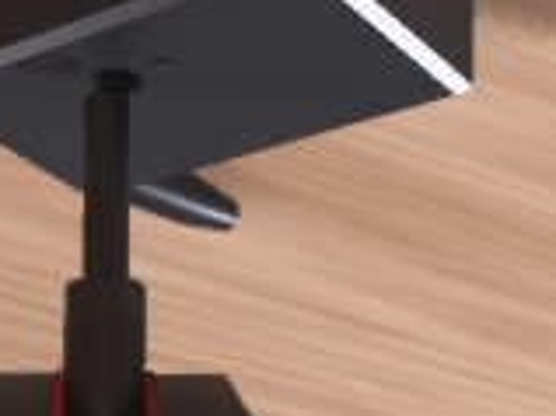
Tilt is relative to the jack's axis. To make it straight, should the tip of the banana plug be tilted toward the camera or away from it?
The tip should be tilted 5° away from the camera.
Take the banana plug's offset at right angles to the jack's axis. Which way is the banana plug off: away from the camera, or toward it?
toward
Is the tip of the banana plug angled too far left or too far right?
Too far left
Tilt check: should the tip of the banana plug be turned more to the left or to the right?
right
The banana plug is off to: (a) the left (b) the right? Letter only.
a
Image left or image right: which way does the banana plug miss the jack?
Image left
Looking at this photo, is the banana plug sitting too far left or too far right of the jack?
It's sitting too far left.
